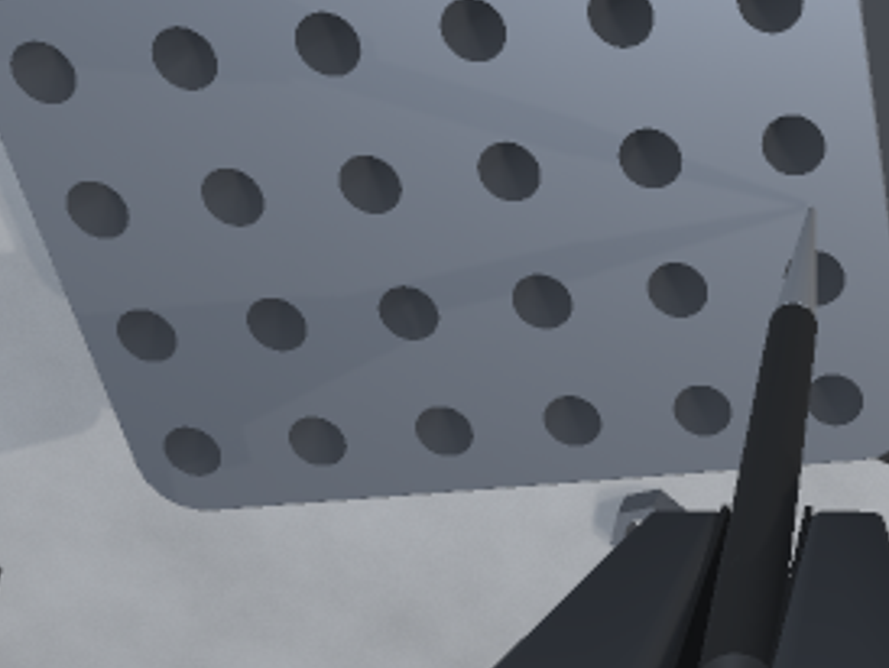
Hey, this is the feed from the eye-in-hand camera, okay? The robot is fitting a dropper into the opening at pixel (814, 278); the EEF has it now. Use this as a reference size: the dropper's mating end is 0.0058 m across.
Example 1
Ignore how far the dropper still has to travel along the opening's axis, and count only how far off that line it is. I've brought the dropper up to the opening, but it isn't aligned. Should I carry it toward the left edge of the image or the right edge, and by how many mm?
The right edge, 4.0 mm
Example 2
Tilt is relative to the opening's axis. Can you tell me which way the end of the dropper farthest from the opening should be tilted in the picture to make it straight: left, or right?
Left
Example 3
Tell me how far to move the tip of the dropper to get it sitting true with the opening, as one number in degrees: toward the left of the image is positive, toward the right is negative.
-3°
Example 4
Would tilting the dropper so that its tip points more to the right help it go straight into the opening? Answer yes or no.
yes
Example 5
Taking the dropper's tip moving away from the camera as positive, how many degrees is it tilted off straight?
3°
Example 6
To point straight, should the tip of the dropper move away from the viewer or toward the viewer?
toward
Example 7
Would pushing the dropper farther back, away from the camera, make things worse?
No
